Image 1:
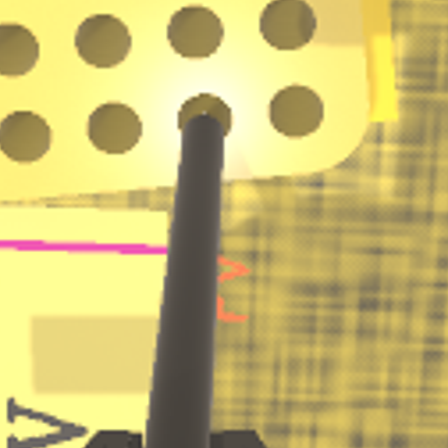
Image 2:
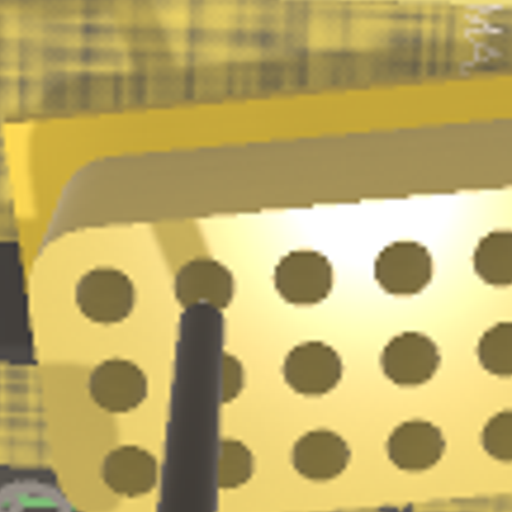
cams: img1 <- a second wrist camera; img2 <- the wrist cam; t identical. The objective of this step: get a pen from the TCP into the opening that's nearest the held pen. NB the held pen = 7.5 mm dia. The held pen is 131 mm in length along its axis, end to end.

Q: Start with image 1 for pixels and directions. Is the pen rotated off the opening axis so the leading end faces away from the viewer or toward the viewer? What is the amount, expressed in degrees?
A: 0°

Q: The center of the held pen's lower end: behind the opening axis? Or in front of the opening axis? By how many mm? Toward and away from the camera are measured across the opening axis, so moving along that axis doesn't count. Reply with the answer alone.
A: in front, 1.9 mm

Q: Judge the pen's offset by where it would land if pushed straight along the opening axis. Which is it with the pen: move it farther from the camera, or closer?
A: Move it farther from the camera, 1.9 mm.

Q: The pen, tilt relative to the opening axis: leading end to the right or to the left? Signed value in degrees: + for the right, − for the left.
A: 0
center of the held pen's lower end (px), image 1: (205, 114)
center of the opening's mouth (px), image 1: (205, 120)
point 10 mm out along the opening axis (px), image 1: (203, 140)
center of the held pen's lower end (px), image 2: (203, 301)
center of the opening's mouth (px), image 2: (204, 287)
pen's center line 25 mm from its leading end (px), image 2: (198, 361)
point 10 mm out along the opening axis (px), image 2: (202, 308)
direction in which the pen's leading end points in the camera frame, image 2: [0.00, -0.25, 0.97]
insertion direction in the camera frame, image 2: [0.00, -0.25, 0.97]
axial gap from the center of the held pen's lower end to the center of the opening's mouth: 2.1 mm
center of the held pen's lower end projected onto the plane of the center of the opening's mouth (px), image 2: (204, 297)
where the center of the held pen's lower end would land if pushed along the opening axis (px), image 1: (205, 110)
